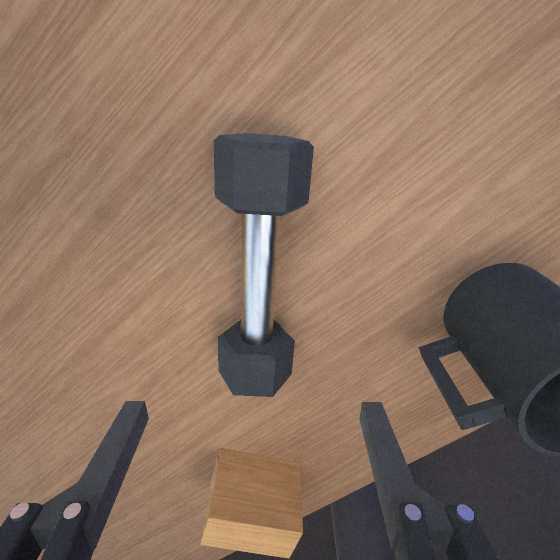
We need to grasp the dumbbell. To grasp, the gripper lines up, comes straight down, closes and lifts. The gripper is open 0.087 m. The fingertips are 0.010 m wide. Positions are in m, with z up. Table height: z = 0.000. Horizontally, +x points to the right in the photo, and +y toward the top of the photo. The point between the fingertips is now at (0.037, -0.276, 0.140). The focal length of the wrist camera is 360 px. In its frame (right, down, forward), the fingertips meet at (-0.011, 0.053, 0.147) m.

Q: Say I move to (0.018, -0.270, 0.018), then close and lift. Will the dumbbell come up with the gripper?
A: Yes
